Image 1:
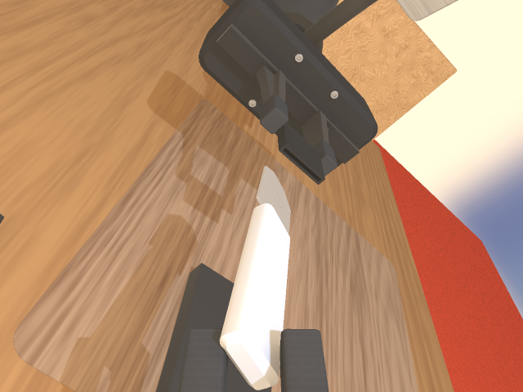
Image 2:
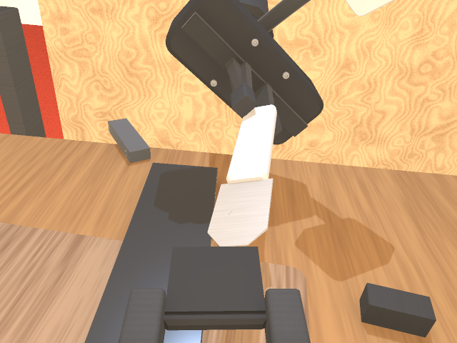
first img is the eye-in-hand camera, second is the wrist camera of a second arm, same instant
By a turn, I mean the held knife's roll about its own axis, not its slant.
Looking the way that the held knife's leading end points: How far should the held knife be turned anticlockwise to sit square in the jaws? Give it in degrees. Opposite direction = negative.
-28

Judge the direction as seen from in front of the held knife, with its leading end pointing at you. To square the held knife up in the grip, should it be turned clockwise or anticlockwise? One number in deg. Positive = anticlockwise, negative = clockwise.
28

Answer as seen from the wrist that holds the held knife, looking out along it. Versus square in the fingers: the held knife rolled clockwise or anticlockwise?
Anticlockwise

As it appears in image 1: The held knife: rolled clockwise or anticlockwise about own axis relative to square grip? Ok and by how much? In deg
28° anticlockwise
